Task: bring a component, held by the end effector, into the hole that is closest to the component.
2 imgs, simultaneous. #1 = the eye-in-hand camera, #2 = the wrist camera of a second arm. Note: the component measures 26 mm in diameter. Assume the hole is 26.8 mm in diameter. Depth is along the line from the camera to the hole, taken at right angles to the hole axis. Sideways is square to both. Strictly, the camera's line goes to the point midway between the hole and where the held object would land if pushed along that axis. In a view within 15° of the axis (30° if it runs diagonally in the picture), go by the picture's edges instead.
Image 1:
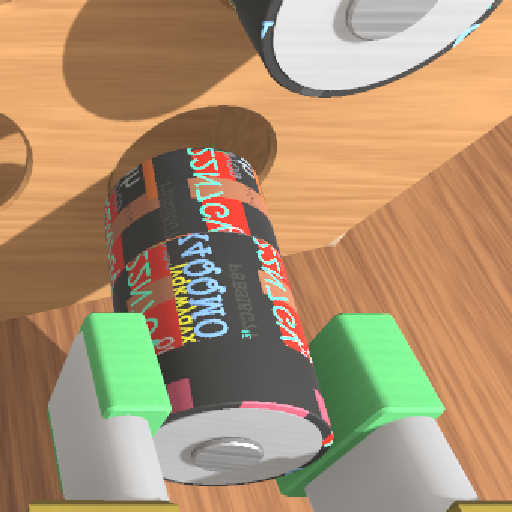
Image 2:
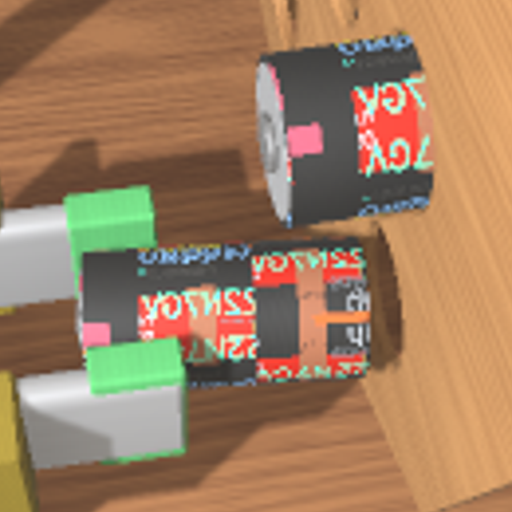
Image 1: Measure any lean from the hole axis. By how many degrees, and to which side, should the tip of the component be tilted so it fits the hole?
5.4° to the left

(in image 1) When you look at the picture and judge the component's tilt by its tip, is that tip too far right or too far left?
The tip is too far right.

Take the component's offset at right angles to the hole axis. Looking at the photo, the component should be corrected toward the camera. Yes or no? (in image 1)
Yes

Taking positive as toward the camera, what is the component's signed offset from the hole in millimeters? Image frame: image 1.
-2.9 mm

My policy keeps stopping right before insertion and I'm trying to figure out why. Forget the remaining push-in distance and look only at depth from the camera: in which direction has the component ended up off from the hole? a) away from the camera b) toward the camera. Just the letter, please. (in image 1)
a

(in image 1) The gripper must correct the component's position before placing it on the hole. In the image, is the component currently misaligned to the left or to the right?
To the left

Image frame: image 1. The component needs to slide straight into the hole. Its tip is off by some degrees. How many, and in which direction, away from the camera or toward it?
3.9 degrees, away from the camera.

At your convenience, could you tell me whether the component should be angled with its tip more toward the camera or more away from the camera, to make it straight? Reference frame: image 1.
Toward

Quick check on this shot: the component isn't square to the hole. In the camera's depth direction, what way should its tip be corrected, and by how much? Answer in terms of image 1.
Toward the camera, 3.9°
